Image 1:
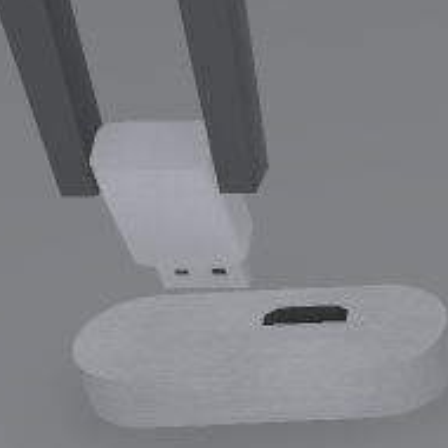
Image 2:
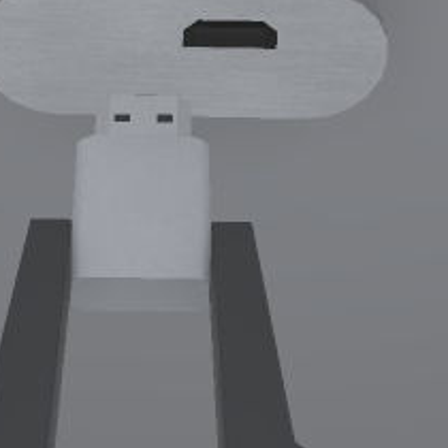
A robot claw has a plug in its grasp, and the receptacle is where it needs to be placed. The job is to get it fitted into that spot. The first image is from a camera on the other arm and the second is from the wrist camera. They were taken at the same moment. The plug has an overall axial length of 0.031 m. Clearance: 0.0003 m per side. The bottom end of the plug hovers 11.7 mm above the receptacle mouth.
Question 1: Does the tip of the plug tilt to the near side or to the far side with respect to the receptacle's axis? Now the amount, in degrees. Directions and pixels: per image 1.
16° to the far side
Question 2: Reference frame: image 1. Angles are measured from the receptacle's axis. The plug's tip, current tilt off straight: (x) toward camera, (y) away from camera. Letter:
y
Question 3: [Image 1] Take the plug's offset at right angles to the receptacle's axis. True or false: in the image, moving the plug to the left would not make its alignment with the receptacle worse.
False
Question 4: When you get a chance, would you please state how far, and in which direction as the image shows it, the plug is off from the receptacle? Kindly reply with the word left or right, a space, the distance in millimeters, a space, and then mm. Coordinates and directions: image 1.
left 13.9 mm
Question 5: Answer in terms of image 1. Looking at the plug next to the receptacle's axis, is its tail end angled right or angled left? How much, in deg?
4° left
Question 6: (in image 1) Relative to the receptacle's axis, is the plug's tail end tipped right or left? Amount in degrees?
4° left
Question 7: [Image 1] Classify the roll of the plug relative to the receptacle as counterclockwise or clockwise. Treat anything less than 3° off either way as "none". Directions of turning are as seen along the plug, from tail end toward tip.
none
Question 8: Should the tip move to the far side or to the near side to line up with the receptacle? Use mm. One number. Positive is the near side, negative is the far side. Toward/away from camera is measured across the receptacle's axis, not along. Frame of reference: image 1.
-0.4
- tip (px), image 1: (209, 278)
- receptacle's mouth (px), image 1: (306, 314)
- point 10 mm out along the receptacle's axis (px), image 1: (294, 266)
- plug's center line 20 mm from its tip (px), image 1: (174, 196)
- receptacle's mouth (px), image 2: (230, 34)
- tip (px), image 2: (143, 103)
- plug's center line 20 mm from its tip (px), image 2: (141, 220)
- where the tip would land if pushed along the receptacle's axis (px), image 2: (146, 57)
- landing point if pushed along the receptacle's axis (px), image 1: (226, 334)
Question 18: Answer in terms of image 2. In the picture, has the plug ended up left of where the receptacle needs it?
Yes
